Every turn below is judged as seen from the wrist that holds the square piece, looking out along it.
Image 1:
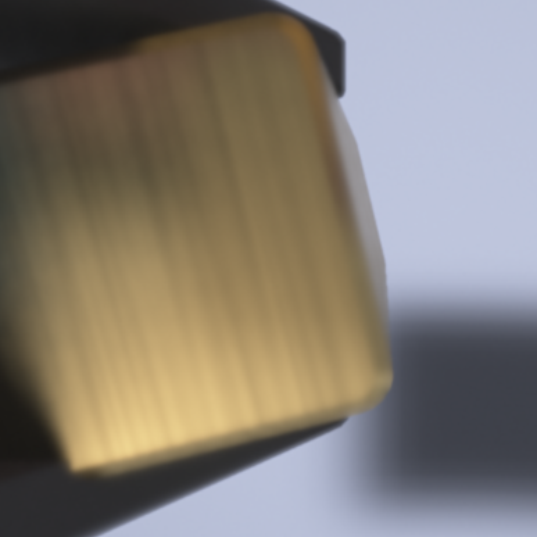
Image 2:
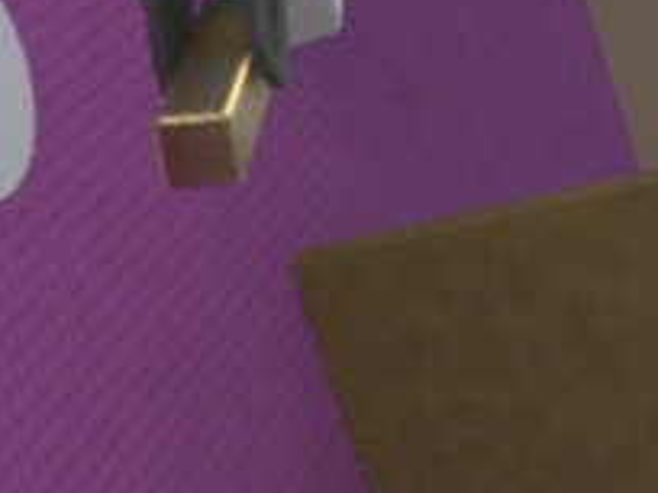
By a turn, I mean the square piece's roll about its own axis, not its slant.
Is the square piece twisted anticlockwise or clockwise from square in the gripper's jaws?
Anticlockwise
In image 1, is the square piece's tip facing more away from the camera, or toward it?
Away
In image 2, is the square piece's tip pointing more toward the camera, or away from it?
Toward
